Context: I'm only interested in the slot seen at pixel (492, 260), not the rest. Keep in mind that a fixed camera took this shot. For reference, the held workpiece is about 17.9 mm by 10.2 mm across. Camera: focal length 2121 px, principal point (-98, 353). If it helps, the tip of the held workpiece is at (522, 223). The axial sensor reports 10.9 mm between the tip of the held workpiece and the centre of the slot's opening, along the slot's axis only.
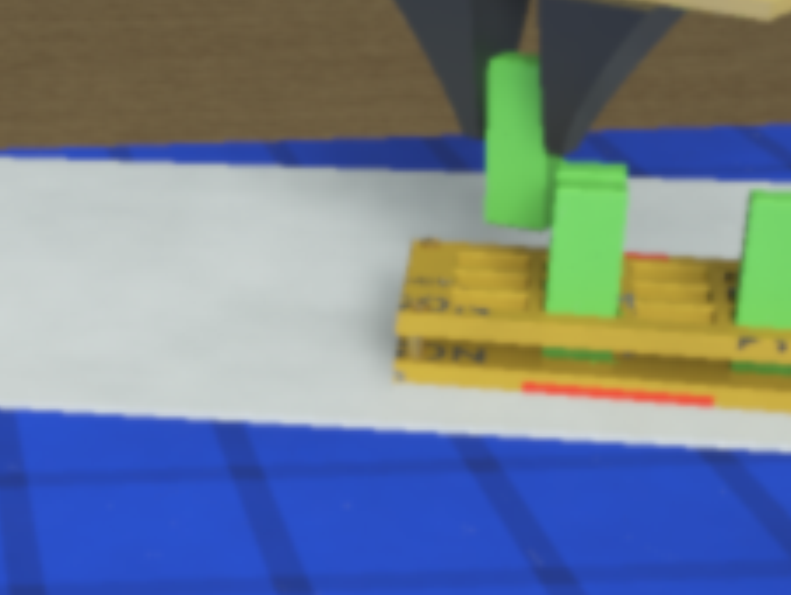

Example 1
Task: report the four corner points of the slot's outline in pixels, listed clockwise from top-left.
(459, 252), (527, 256), (526, 269), (457, 265)

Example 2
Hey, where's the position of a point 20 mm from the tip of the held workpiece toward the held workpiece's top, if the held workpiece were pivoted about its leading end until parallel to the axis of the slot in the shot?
(528, 155)

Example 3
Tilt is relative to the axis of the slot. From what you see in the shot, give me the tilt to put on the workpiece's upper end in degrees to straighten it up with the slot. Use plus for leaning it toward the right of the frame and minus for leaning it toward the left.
3°

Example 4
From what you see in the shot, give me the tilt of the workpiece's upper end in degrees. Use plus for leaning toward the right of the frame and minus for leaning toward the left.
-3°

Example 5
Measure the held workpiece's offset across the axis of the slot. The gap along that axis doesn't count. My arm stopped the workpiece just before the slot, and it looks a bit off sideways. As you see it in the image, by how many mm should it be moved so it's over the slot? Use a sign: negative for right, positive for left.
+7.4 mm

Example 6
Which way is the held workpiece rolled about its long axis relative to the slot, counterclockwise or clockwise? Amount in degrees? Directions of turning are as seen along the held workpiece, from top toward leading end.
27 degrees clockwise

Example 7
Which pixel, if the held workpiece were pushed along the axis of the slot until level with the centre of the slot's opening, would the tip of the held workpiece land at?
(519, 260)

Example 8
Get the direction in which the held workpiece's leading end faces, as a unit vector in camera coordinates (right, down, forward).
[0.07, 0.93, 0.35]

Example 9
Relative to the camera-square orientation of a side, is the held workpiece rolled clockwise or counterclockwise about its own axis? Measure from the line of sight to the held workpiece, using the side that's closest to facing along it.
clockwise
